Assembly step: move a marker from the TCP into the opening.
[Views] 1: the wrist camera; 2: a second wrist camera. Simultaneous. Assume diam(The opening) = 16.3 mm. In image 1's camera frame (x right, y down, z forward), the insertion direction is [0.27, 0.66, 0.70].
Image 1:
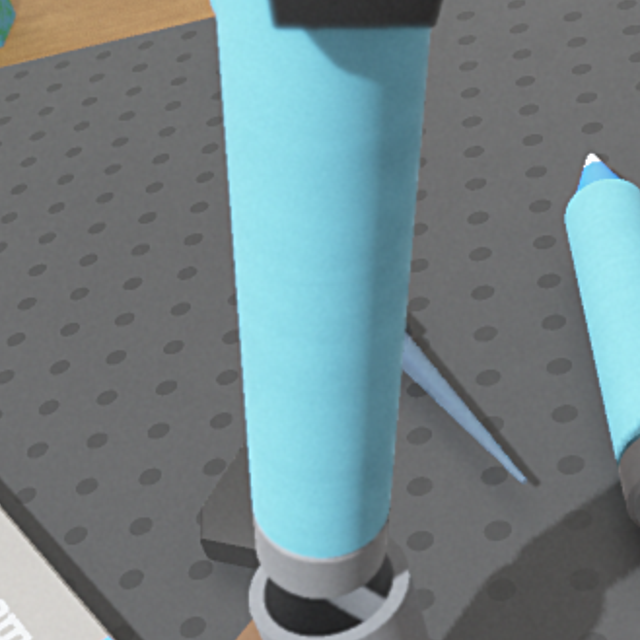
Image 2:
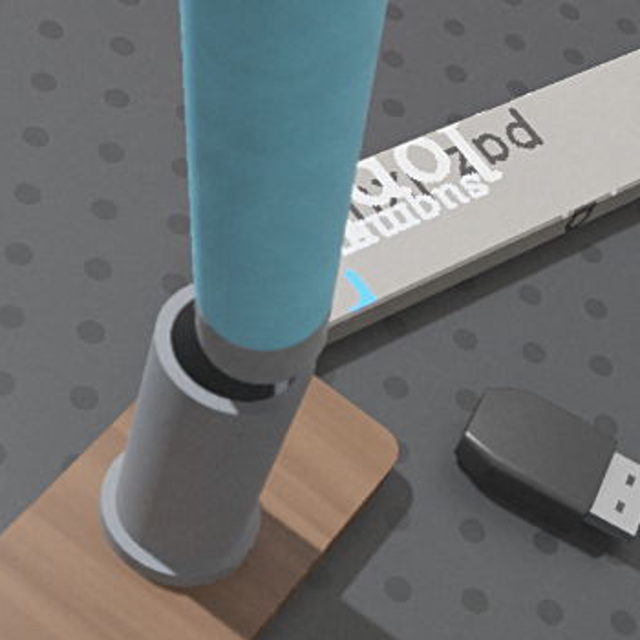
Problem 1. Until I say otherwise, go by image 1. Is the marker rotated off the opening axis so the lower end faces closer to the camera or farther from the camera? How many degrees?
farther, 15 degrees

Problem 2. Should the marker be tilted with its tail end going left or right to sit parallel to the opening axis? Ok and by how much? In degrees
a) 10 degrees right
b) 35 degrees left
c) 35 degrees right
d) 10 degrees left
d

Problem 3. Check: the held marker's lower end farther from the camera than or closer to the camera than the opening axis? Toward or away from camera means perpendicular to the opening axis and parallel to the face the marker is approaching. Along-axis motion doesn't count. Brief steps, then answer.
Image 1: lower end at (321, 546), opening at (327, 584)
Image 2: lower end at (261, 325), opening at (236, 345)
Let g be the gap along the axis, d the offset away from image 1's camera, and s the offset to the right in image 1
s ≈ 0.8 mm
In image 1 it looks 4.6 mm out along the axis: 0.69 g + 0.73 d = 4.6
In image 2 it looks 2.1 mm across the axis (right is positive): 0.87 d + 0.49 s = 2.1
Solving: g = 4.6 mm, d = 2.0 mm
Final answer: farther
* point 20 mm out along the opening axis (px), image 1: (285, 467)
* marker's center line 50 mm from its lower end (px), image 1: (322, 247)
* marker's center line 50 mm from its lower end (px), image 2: (280, 38)
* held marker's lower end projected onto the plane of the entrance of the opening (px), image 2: (253, 349)
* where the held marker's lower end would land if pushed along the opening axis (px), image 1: (329, 571)

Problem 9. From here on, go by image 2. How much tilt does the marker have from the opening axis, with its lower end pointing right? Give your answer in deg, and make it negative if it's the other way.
7

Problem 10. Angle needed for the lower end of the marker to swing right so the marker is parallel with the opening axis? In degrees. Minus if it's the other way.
-7
